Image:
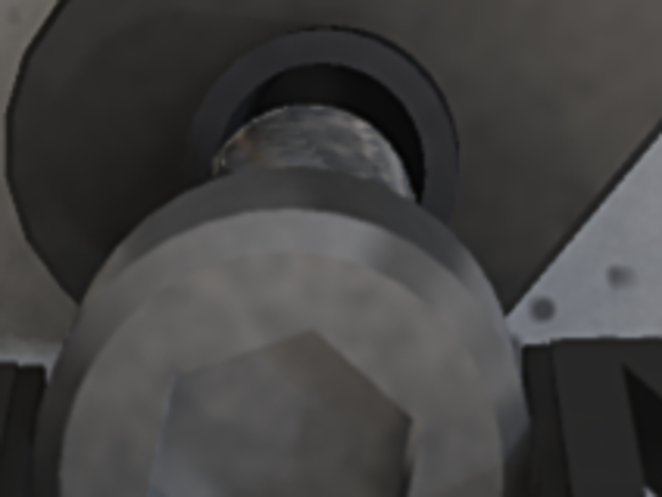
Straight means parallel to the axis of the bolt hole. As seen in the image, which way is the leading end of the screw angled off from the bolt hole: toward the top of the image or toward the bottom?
top
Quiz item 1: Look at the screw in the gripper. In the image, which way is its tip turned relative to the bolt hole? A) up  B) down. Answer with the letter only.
A
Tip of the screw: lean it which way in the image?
Right
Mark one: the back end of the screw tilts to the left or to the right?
right
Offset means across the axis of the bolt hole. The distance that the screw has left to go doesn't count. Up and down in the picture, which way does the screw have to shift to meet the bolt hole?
Up
